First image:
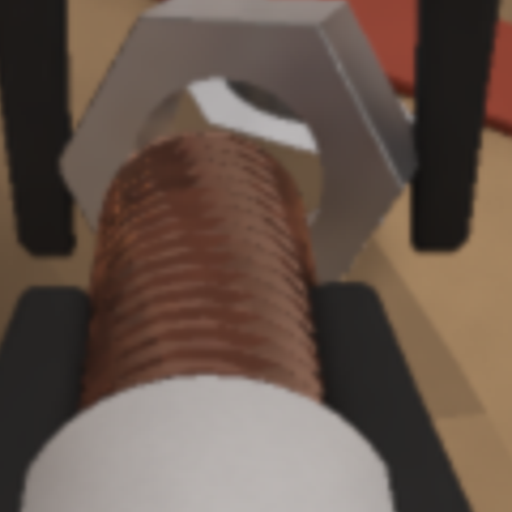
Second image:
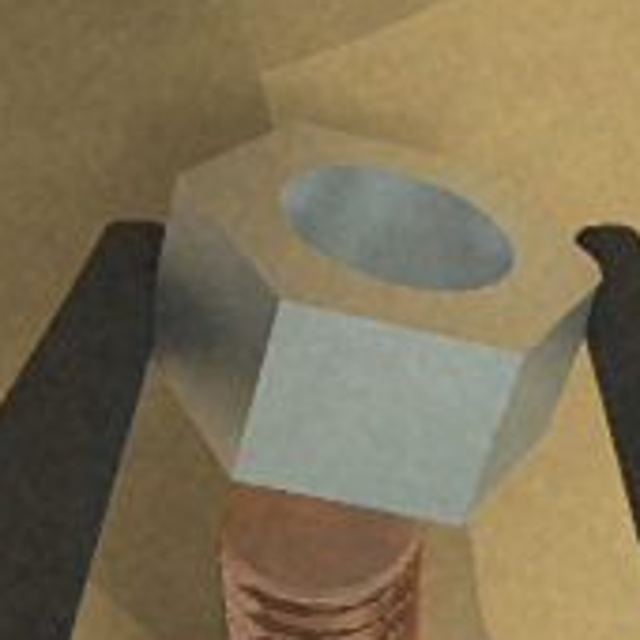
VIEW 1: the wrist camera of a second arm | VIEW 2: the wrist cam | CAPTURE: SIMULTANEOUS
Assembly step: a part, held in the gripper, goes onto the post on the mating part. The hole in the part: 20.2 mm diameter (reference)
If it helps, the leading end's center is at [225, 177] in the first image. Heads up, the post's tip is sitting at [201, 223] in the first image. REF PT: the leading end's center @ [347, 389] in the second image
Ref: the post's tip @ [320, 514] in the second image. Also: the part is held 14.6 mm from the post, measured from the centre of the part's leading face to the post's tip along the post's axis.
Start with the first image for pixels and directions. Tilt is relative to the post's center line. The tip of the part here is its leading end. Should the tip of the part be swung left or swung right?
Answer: It should be swung right.

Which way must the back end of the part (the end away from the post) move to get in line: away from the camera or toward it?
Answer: Toward it

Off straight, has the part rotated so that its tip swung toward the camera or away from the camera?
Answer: Toward the camera

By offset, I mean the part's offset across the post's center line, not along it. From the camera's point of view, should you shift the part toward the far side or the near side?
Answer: The near side

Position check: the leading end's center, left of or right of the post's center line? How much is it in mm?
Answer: 2.4 mm right

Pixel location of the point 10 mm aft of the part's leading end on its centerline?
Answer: [246, 155]

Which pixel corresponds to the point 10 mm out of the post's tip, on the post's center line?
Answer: [201, 183]

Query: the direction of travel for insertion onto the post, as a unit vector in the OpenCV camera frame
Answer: [0.00, 0.46, -0.89]

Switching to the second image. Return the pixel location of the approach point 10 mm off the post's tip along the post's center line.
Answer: [319, 435]

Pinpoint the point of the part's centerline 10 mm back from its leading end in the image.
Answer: [376, 295]

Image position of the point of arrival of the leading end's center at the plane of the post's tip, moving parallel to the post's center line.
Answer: [347, 505]

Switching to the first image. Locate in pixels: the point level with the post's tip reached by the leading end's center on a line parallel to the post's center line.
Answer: [228, 234]
